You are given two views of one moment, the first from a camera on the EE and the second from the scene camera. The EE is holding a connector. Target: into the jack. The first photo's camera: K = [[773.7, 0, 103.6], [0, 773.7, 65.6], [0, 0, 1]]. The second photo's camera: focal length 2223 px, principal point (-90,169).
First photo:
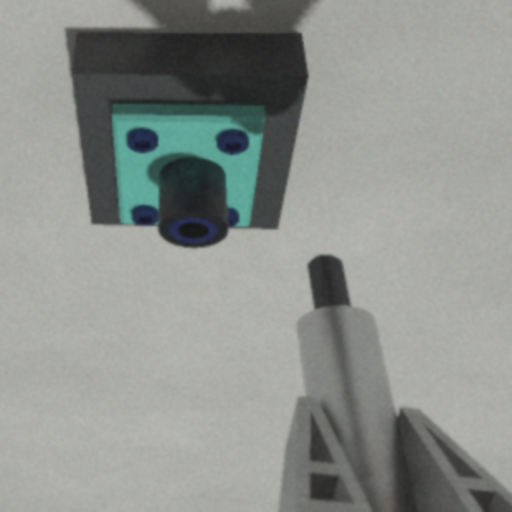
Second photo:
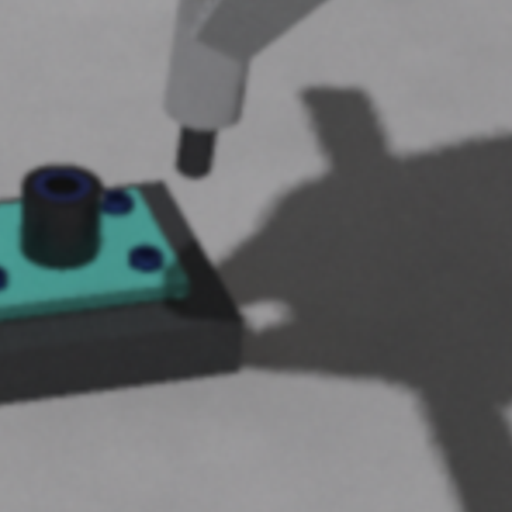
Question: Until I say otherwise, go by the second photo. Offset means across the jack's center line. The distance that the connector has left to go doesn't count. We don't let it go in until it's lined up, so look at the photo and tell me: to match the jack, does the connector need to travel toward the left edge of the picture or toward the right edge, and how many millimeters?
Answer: Toward the left edge, 20 mm
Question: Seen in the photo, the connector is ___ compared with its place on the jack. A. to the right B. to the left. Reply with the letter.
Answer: A
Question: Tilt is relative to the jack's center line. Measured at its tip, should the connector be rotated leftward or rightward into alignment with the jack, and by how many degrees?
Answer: Rightward, 3°
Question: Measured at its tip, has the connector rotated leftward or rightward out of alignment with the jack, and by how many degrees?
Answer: Leftward, 3°
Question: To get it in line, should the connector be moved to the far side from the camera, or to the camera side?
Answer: To the far side from the camera, 15 mm.
